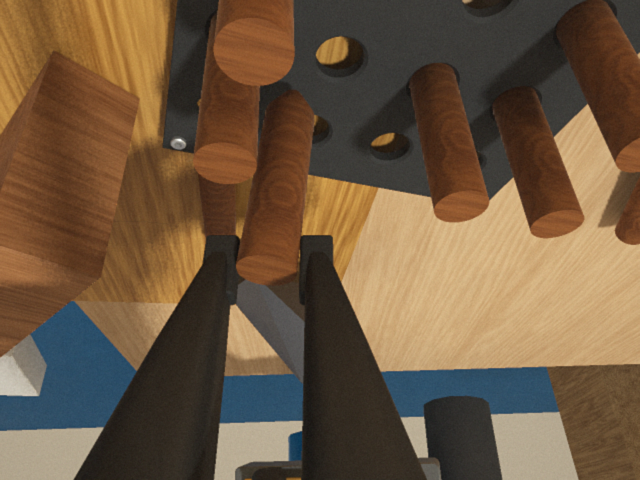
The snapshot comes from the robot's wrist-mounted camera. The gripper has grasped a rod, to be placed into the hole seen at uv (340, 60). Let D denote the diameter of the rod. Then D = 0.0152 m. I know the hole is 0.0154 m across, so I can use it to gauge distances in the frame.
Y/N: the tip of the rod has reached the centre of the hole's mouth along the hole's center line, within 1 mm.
No

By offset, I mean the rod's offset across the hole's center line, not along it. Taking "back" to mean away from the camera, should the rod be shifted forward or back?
forward

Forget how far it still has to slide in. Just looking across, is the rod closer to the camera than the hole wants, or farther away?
farther away

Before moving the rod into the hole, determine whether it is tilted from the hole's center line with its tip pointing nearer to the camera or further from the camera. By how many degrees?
1° further
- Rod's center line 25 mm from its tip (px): (284, 155)
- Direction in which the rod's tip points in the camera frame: [0.07, -0.84, 0.54]

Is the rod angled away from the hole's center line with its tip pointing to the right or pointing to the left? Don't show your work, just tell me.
Right

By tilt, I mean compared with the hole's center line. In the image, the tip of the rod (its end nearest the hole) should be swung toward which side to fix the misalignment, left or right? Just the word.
left
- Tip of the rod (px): (293, 96)
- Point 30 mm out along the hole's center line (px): (346, 130)
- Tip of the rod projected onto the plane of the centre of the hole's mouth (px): (292, 78)
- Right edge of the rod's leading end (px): (301, 96)
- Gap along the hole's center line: 0.84 cm
